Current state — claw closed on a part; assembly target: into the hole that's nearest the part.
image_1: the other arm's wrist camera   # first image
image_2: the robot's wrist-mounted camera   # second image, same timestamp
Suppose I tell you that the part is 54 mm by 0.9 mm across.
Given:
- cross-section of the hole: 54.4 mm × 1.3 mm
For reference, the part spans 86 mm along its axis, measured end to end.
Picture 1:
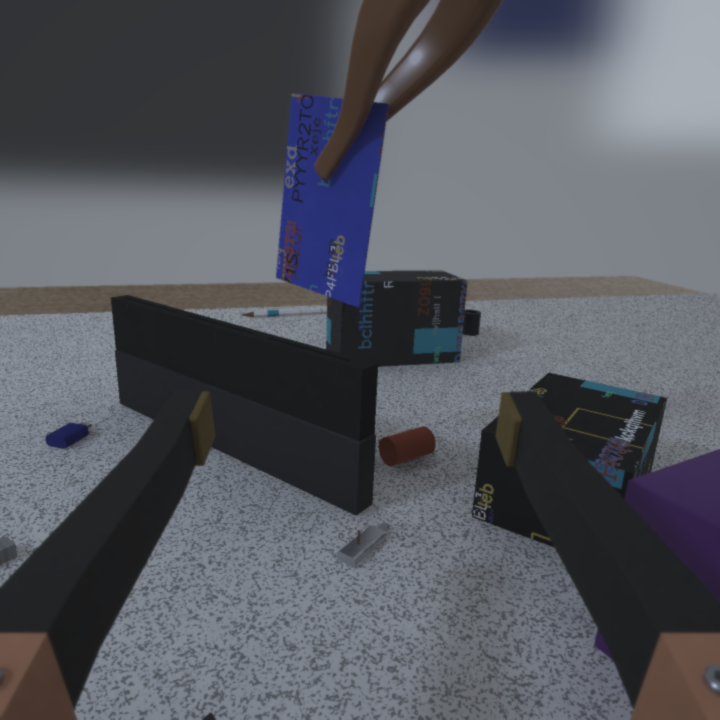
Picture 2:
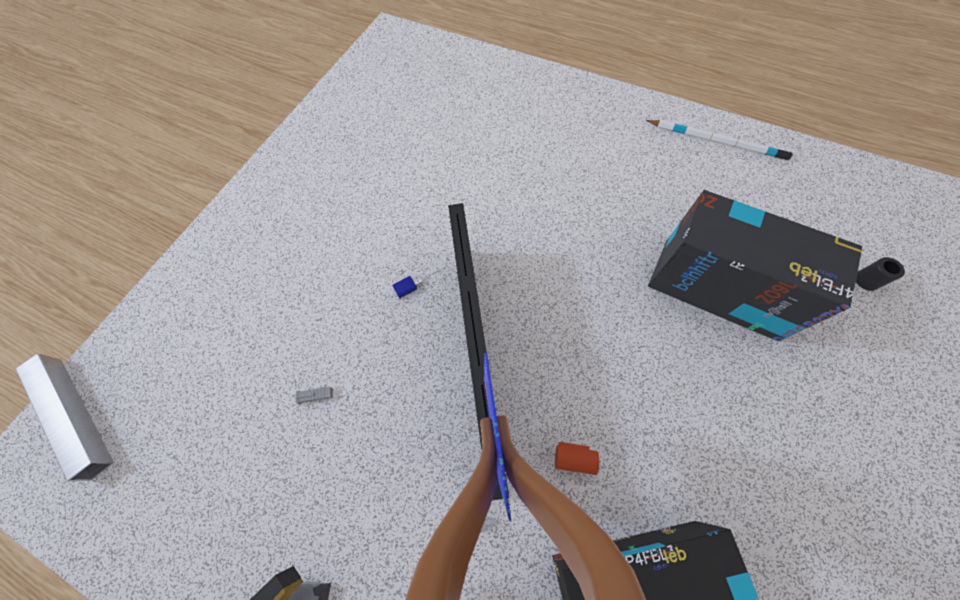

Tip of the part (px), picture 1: [315, 292]
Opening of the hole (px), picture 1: [307, 348]
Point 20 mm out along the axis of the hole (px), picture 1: [307, 309]
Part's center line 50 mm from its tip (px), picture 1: [327, 184]
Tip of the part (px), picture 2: [492, 428]
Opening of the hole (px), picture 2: [488, 428]
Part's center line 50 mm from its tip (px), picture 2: [494, 430]
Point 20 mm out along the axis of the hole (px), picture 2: [487, 425]
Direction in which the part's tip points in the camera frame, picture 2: [0.01, 0.29, 0.96]
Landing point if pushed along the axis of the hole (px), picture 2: [492, 433]
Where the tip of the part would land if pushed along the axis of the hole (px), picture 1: [314, 349]

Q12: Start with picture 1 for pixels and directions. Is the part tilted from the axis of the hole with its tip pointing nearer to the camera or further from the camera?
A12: Further

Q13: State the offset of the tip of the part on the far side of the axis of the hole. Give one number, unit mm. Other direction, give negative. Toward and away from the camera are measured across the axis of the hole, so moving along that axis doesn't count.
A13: -0.6

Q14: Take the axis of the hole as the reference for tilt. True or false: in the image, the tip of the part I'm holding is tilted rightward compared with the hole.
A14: False

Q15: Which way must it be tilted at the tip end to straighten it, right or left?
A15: right

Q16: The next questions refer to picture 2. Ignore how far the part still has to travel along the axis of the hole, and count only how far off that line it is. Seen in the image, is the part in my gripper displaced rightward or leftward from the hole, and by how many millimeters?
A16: Rightward, 2.4 mm

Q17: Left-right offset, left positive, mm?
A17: -2.4 mm
